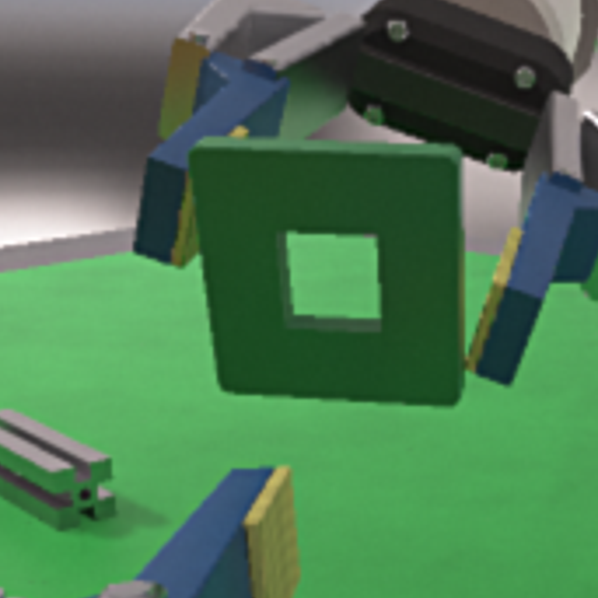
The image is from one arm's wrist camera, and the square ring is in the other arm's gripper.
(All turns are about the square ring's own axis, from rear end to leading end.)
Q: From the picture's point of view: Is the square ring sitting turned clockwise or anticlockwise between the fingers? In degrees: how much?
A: anticlockwise, 18°
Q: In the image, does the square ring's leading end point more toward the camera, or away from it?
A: toward
